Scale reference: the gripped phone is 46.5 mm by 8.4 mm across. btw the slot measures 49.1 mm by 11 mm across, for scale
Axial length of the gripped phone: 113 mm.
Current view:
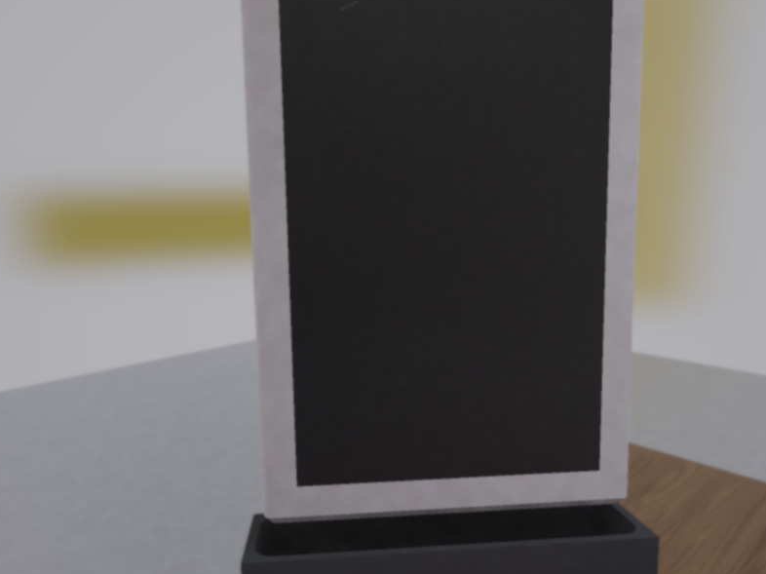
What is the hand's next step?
It's lined up and straight, so guide it straight in.
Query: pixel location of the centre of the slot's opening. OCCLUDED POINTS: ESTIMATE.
(444, 524)
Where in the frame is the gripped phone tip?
(444, 503)
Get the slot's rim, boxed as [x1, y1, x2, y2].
[252, 497, 644, 557]
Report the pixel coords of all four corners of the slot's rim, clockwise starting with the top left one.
(261, 517), (603, 497), (644, 533), (252, 557)
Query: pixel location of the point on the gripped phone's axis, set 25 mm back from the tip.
(443, 314)
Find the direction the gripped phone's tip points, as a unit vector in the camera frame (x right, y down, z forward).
[0.02, 0.99, 0.12]
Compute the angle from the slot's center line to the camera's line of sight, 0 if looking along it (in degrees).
64
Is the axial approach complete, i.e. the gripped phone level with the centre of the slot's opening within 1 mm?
No
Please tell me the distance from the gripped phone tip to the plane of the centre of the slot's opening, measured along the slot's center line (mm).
3.0
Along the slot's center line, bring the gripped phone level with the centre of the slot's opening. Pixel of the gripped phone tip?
(444, 524)
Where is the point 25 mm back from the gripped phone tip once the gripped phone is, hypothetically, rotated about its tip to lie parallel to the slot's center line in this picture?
(443, 314)
